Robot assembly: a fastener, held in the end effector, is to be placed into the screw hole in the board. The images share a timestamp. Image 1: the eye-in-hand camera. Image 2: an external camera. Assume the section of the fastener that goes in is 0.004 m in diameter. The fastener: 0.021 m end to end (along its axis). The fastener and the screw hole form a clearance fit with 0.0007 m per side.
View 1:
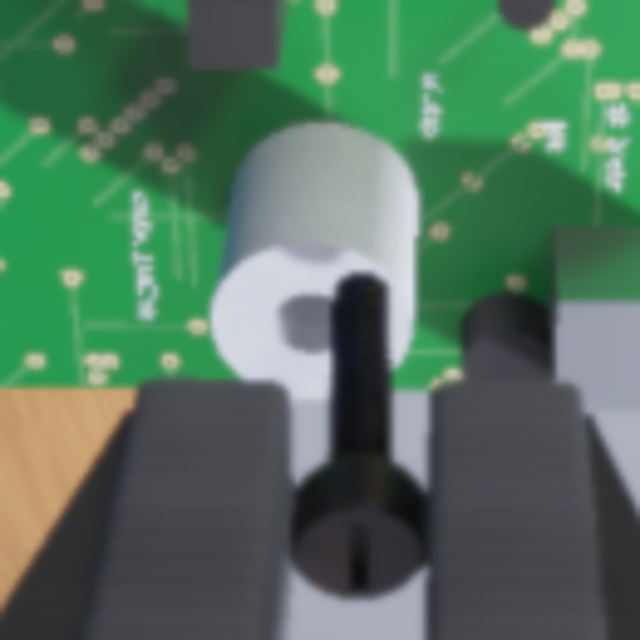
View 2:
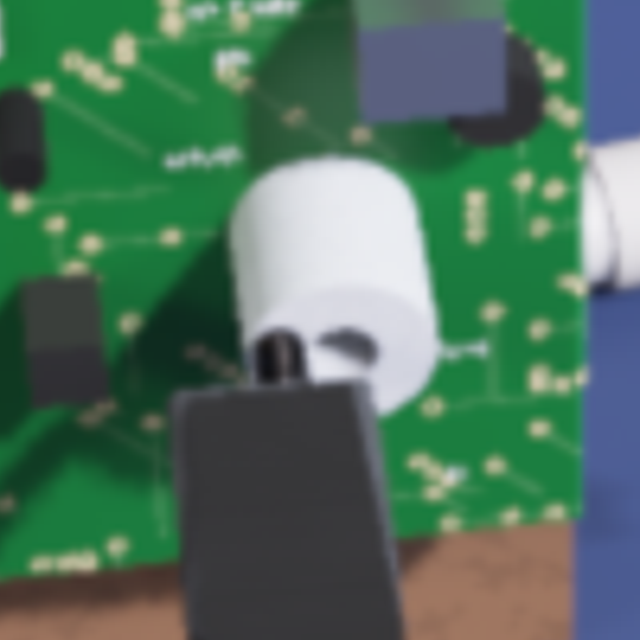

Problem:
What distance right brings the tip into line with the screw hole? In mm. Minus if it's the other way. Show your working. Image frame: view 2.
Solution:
Tip at [278, 346], screw hole at [342, 354]
Gap along the axis ≈ 2.2 mm
Pushed straight in, it lands at [275, 325]
Its miss has a component of 61.9 px left
Scale that way ≈ 14.29 px/mm
Offset = 61.9 / 14.29 = 4.3 mm
Final answer: +4.3
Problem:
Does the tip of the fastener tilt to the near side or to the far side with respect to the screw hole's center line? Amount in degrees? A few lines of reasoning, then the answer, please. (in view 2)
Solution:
If it were straight, the fastener would be seen about 44° from end-on
It's seen about 42° from end-on
Its tail end leans 44 - 42 = 2° to the near side, so its tip points to the far side
Final answer: 2° to the far side
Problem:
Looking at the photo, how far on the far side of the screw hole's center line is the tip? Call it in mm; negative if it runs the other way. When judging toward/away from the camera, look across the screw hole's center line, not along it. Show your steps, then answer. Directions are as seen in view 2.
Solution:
View 2: tip at [278, 346], screw hole at [342, 354]
View 1: tip at [361, 292], screw hole at [311, 323]
Let g be the gap along the axis, d the offset away from view 2's camera, and s the offset to the right in view 2
s ≈ -4.3 mm
In view 2 it looks -1.2 mm out along the axis: 0.7 g + 0.72 d + 0.01 s = -1.2
In view 1 it looks 3.0 mm across the axis (right is positive): -0.99 d + 0.17 s = 3.0
Solving: g = 2.2 mm, d = -3.8 mm
Final answer: -3.8
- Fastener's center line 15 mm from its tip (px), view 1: [359, 467]
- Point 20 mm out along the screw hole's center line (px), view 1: [287, 565]
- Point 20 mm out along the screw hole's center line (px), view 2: [373, 557]
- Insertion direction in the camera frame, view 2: [-0.18, -0.67, 0.72]
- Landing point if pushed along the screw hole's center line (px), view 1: [362, 269]
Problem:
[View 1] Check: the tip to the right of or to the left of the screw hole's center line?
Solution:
Right
